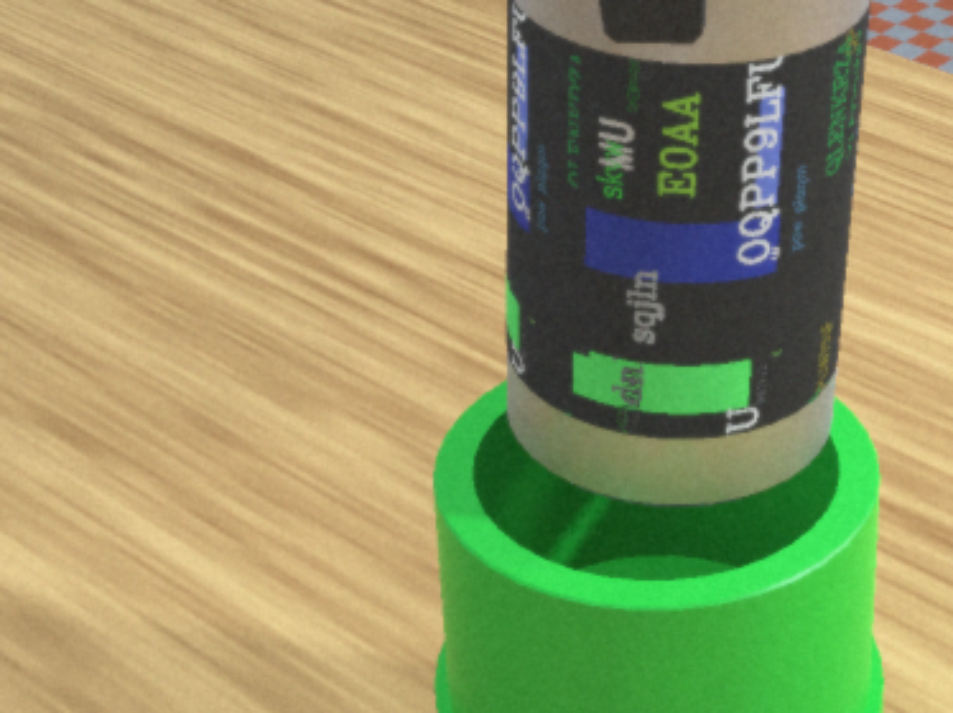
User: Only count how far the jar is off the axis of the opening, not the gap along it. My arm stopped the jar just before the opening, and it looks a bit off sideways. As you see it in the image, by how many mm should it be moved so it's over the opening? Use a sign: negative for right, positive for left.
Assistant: +1.9 mm
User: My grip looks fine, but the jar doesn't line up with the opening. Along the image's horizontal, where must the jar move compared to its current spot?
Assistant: To the left of it.
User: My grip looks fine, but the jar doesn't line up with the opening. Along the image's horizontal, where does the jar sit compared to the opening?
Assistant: To the right of it.
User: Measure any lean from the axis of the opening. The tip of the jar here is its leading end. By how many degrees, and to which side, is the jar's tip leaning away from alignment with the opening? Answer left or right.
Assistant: 3 degrees, left
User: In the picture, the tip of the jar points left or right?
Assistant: left
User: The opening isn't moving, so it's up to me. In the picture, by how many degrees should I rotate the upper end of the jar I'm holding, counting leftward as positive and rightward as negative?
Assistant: 3°
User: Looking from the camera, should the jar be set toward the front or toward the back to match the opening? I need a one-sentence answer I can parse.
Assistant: It should be set toward the front.
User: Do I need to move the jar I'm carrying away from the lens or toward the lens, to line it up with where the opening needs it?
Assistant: I need to move it toward the lens.
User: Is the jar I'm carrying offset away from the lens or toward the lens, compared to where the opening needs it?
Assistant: It's offset away from the lens.
